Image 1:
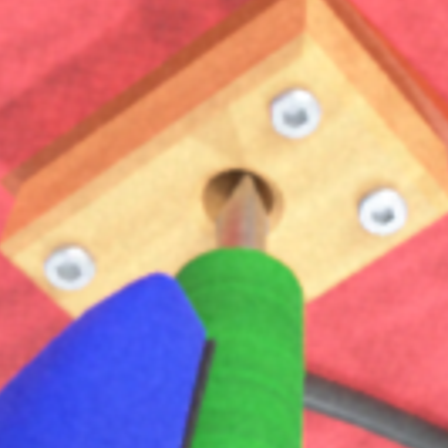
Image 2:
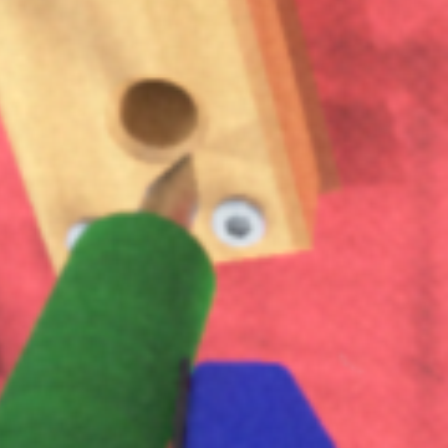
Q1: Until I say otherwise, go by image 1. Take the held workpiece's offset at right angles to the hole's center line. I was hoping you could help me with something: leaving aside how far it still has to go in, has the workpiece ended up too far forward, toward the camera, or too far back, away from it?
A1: forward

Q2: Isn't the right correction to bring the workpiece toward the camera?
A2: No

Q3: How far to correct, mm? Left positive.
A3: 0.7 mm

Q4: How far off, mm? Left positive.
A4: -0.7 mm

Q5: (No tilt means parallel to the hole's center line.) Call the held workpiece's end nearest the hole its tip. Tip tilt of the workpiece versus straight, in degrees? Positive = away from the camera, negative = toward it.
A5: -3.5°

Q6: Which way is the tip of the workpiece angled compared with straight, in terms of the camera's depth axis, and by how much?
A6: Toward the camera, 3.5°

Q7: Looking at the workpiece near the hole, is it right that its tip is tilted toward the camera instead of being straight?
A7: Yes
